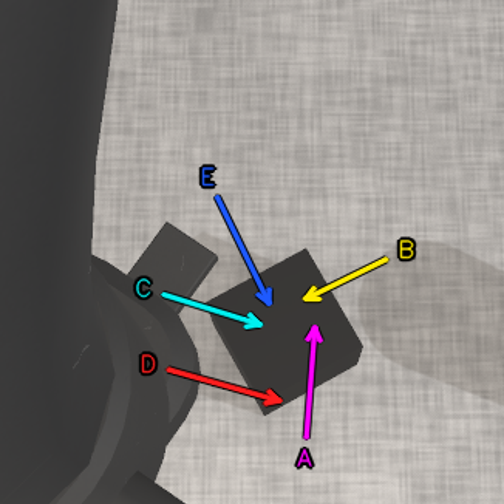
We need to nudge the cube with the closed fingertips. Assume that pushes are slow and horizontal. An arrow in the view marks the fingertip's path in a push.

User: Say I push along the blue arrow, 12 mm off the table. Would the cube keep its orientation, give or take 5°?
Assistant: Yes
